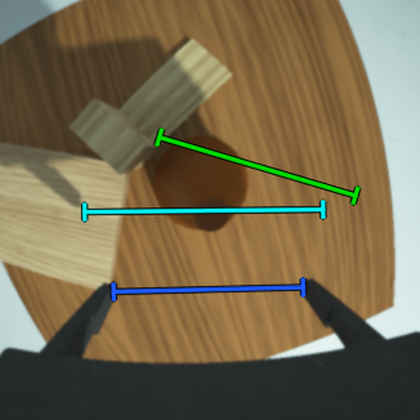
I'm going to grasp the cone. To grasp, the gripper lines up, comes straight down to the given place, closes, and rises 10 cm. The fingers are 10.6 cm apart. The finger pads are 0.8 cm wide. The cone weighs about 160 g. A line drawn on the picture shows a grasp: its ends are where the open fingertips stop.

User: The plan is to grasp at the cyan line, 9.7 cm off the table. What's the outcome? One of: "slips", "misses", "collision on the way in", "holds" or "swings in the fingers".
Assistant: holds
